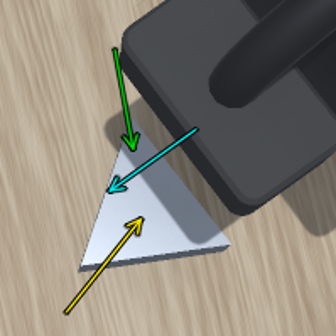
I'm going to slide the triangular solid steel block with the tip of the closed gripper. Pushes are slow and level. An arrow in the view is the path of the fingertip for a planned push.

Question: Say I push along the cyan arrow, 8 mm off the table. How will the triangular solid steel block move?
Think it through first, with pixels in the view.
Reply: The push goes from [196, 129] to [110, 190].
In the view, it goes mostly left.
The center of mass is at [145, 212].
The push's line passes above the center of mass.
Pushing left, above the center of mass, turns it counterclockwise.
Answer: It slides, and turns counterclockwise by about 30° (seen from above).
